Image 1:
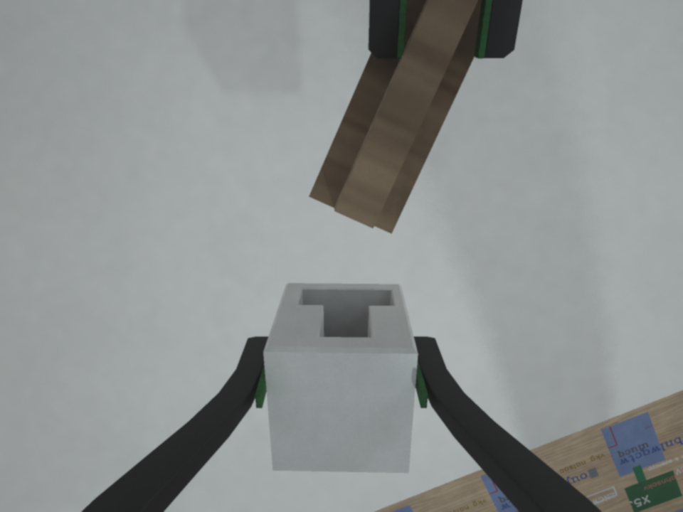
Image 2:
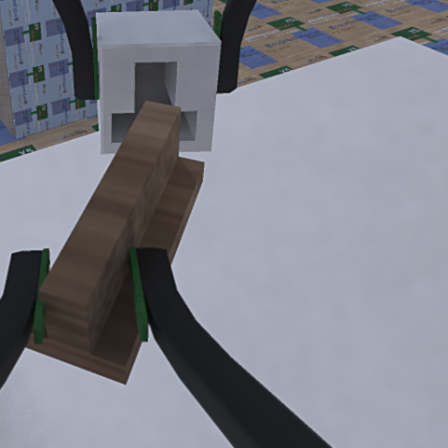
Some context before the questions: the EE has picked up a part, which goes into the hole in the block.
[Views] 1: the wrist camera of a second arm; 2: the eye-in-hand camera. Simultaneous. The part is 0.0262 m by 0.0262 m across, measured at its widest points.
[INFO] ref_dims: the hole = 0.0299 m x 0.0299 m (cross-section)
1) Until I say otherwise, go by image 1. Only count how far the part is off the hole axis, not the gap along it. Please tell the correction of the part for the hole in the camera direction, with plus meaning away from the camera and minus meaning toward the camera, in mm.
+1.5 mm
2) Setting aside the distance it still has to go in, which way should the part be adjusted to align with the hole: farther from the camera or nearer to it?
Farther
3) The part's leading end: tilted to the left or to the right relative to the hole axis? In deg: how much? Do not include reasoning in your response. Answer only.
24.0 degrees left
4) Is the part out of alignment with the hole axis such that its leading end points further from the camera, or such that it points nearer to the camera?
Nearer
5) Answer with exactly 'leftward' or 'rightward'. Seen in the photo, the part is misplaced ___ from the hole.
rightward
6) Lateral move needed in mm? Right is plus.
-1.5 mm
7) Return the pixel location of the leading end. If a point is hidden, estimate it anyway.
(351, 216)
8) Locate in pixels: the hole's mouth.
(345, 309)
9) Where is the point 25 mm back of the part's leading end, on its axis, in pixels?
(389, 131)
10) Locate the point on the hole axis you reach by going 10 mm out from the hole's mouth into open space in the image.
(345, 280)
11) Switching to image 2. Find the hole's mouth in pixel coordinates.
(155, 103)
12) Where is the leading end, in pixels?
(162, 139)
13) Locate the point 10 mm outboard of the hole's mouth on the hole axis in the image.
(158, 116)
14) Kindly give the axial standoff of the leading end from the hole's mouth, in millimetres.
30.0
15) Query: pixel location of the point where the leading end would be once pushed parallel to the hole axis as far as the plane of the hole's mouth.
(150, 100)
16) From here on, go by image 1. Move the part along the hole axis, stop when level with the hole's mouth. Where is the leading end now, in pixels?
(350, 312)
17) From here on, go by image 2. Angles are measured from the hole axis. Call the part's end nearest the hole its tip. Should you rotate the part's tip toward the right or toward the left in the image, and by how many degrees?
Toward the left, 26.8°
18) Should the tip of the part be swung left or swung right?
It should be swung left.
